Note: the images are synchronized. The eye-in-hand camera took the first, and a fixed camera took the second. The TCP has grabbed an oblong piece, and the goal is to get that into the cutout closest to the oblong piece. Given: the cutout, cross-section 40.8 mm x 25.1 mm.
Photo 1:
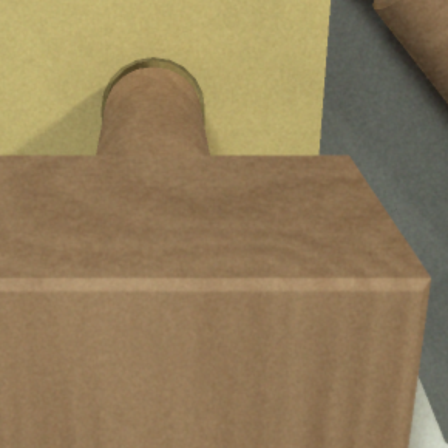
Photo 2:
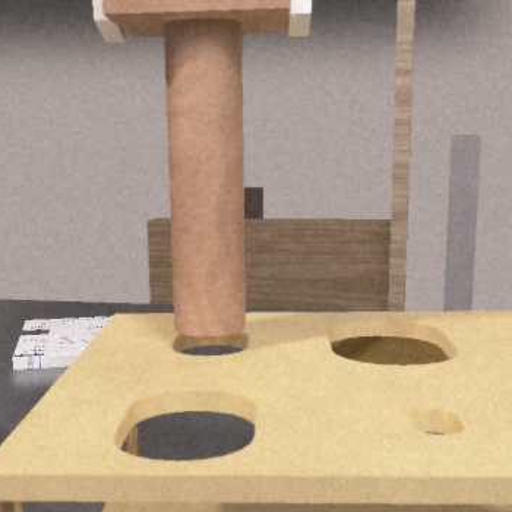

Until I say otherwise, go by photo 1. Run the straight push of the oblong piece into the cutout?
Yes. It's lined up and straight, so guide it straight in.
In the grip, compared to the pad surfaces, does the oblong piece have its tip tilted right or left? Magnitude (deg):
0 degrees
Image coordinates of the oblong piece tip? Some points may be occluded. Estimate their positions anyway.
(152, 144)
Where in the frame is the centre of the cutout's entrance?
(153, 138)
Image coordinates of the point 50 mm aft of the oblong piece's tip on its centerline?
(152, 211)
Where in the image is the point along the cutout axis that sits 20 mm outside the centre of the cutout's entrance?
(152, 161)
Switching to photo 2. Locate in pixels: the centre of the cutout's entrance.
(211, 341)
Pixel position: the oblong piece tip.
(211, 327)
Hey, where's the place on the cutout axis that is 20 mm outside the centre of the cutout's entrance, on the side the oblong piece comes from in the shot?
(210, 286)
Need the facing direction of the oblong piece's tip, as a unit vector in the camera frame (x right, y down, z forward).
[0.02, 0.97, 0.25]
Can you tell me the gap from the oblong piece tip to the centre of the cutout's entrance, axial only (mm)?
5.2 mm
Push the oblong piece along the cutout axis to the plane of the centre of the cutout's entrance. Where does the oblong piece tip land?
(211, 341)
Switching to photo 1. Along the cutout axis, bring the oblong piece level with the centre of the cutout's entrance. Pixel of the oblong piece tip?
(153, 138)
